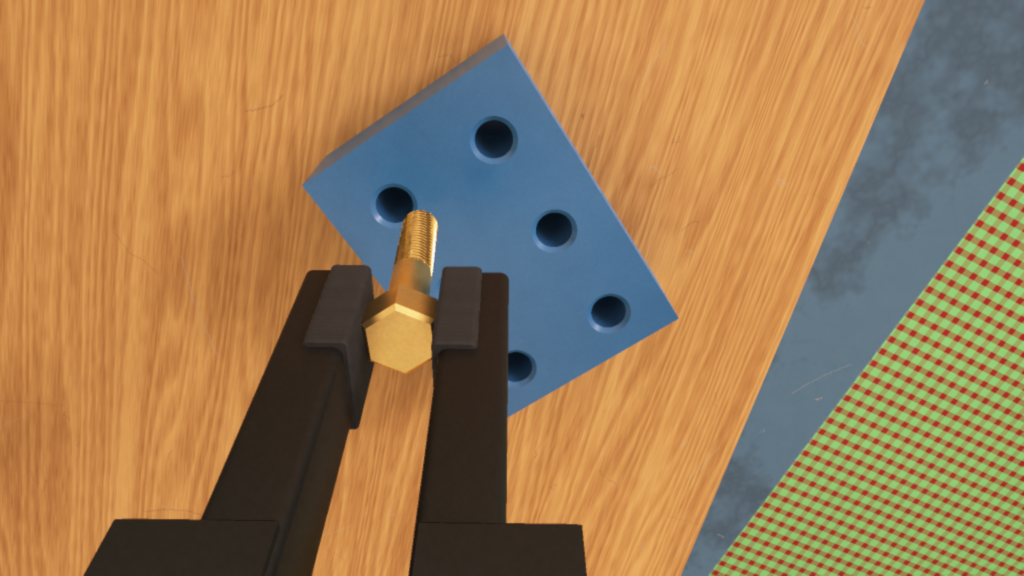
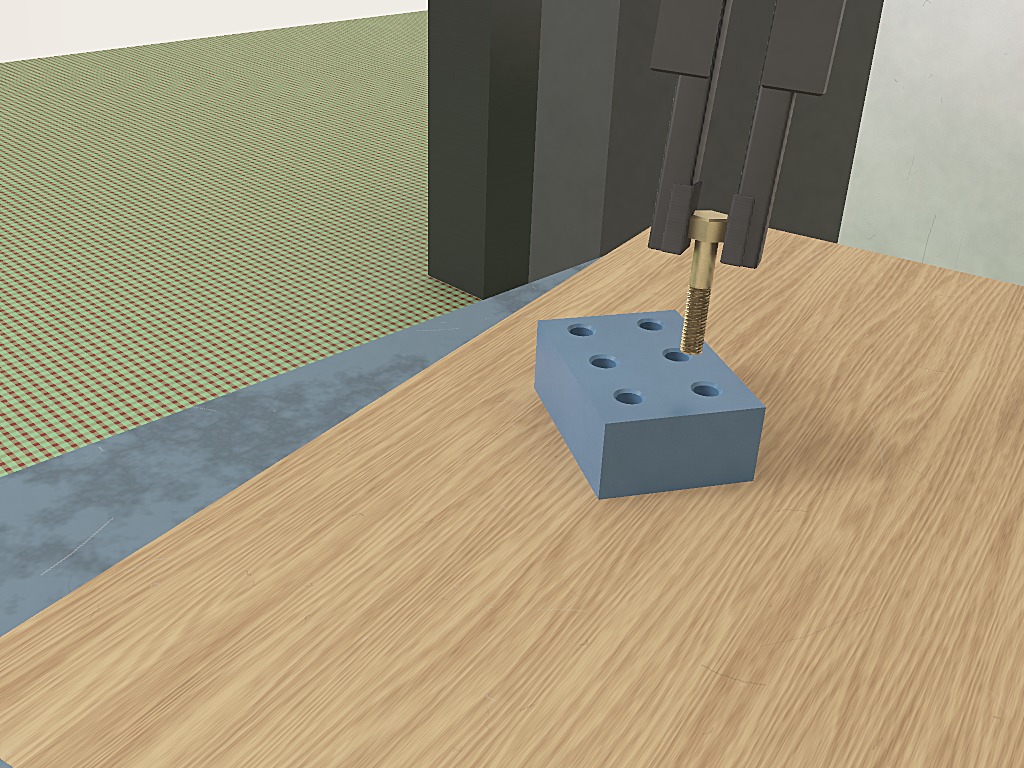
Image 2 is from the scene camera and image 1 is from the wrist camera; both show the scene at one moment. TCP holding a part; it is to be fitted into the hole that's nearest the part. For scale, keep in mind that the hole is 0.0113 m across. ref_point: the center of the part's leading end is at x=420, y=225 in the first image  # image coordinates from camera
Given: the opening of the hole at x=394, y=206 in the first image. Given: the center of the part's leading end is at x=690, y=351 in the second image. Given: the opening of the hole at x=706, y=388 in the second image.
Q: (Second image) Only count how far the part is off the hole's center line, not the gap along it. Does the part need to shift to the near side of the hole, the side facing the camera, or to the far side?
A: near
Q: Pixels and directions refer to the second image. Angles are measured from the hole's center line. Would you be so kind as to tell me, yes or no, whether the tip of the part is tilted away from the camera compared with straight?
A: No
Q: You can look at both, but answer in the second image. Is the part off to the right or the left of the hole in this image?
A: The left
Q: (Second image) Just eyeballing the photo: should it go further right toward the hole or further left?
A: It should go further right.
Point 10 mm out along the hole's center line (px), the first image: x=390, y=216
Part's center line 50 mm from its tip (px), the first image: x=404, y=316
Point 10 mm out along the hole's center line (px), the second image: x=709, y=368
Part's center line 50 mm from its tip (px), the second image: x=707, y=239
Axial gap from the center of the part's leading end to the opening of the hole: 16.2 mm
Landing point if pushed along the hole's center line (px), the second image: x=686, y=384
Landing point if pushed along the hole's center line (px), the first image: x=424, y=208
